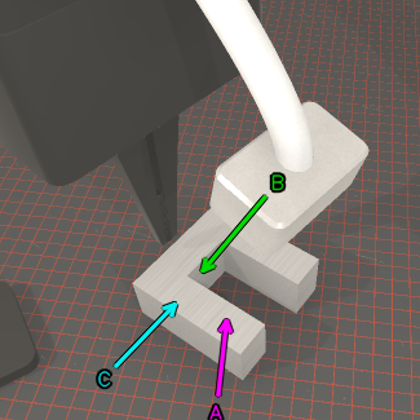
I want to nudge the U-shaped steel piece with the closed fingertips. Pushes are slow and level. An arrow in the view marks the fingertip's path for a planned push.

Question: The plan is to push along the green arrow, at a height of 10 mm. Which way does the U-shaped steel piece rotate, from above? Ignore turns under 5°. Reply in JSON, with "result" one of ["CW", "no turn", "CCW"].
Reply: {"result": "CCW"}
